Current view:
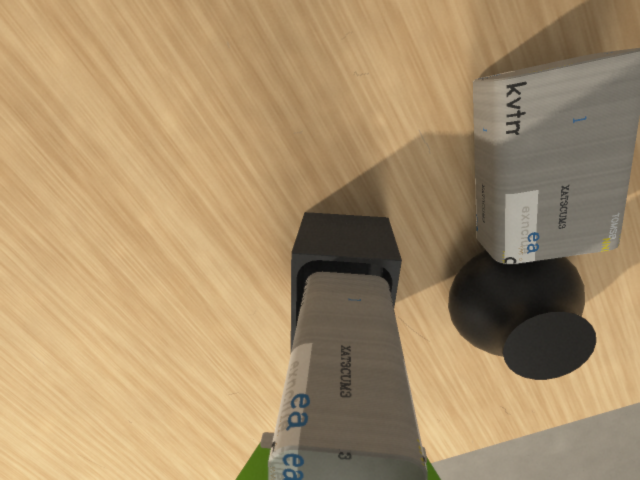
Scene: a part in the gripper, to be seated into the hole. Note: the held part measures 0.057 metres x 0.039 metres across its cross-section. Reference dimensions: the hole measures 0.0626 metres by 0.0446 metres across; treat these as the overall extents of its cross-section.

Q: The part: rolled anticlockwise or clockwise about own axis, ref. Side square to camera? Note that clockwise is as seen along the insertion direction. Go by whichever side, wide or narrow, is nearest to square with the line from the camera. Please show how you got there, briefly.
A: Across its leading end, its midline runs from (305, 320) to (382, 326)
Square to the camera, that would run from (305, 322) to (382, 324)
So it's rolled about 3° clockwise
So: clockwise
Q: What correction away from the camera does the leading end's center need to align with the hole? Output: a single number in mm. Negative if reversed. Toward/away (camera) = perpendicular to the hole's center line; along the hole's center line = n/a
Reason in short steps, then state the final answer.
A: Leading end at (344, 323), hole at (341, 318)
Gap along the axis ≈ 1.2 mm
Pushed straight in, it lands at (344, 321)
Its miss has a component of 3.6 px further from the camera
Scale that way ≈ 1.66 px/mm
Offset = 3.6 / 1.66 = 2.2 mm
So: -2.2
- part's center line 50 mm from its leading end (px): (342, 410)
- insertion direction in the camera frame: [0.07, -0.42, 0.91]
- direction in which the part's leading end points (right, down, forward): [0.07, -0.42, 0.90]
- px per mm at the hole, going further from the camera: 1.7
